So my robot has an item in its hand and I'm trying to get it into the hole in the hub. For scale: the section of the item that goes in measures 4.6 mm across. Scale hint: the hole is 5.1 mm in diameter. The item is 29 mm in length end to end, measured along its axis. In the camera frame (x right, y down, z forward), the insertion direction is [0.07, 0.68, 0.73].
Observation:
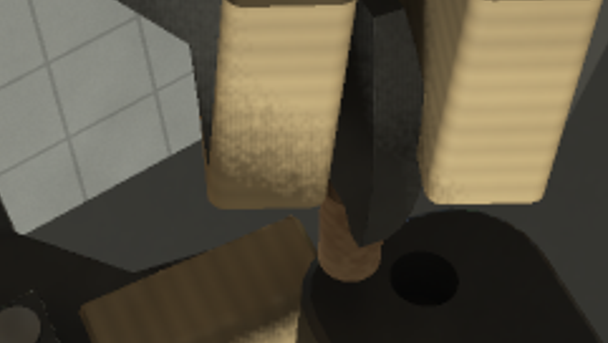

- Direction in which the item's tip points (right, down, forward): [0.12, 0.70, 0.71]
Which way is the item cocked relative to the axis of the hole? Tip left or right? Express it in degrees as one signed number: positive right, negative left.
2.8
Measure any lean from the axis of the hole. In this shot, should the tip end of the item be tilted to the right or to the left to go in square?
It should be tilted to the left.
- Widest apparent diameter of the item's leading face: 62 px
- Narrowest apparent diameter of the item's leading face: 48 px
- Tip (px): (348, 258)
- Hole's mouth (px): (423, 278)
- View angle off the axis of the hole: 36.6°
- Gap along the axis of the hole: 2.6 mm
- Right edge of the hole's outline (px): (458, 285)
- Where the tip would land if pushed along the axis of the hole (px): (346, 278)
